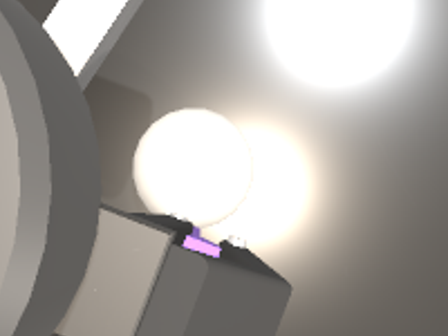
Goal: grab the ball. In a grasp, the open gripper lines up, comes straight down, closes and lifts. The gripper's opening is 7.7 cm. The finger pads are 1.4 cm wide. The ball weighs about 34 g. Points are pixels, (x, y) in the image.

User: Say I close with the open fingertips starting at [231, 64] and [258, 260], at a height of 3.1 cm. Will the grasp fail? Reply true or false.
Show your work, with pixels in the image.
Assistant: Way in: clear.
The fingers overlap it by 1.3 cm from their tips.
They meet a corner or a slope.
That's too steep for friction to hold.
Answer: true
